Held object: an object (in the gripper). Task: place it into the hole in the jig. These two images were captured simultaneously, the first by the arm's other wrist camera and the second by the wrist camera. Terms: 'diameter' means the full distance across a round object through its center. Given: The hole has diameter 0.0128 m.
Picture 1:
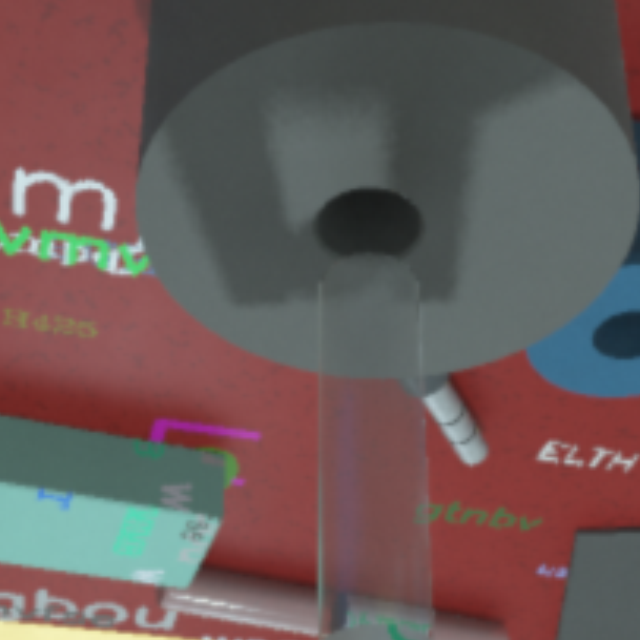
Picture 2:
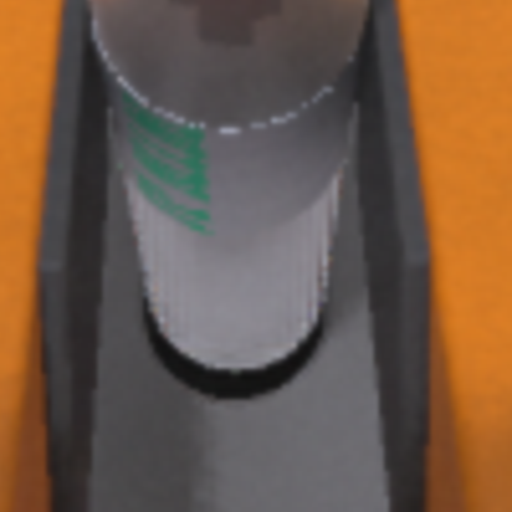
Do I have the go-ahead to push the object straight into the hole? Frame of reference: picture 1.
Yes. It's lined up and straight, so guide it straight in.
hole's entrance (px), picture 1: [368, 228]
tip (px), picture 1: [368, 283]
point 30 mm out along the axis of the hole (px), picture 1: [372, 437]
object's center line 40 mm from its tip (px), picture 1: [375, 584]
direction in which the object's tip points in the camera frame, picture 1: [-0.02, -0.90, 0.43]
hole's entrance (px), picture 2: [234, 305]
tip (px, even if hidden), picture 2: [236, 281]
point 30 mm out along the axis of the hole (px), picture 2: [233, 220]
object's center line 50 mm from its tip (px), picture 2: [231, 106]
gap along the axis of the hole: 8.2 mm
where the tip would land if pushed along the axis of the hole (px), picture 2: [236, 302]
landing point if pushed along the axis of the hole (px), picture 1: [367, 230]
